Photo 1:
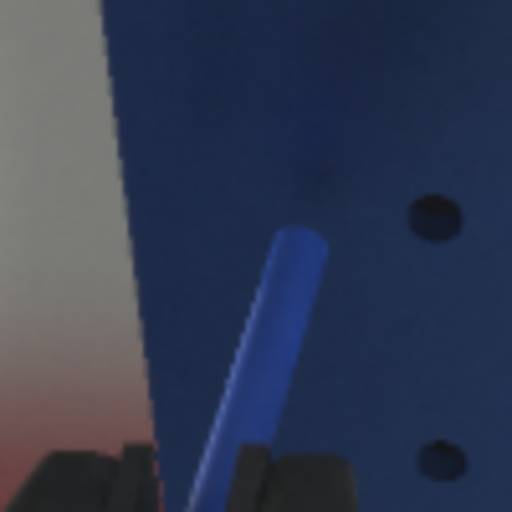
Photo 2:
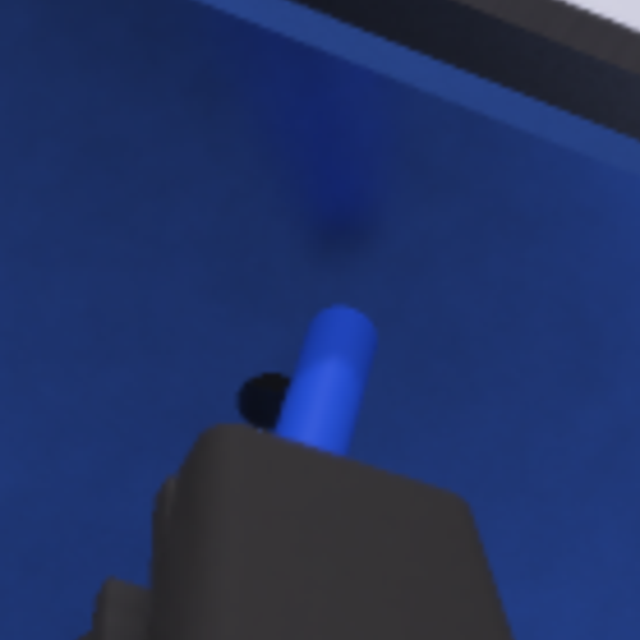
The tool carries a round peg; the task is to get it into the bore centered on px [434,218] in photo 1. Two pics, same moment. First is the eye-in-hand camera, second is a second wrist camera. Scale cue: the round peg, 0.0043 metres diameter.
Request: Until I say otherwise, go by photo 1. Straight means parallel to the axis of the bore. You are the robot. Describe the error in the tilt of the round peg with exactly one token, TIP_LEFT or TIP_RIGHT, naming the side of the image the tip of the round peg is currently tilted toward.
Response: TIP_RIGHT

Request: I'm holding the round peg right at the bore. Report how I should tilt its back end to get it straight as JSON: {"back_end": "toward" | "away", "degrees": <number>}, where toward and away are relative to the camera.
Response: {"back_end": "toward", "degrees": 12}

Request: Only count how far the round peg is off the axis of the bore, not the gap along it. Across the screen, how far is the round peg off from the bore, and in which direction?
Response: 9.7 mm to the left

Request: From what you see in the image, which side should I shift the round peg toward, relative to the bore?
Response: The right
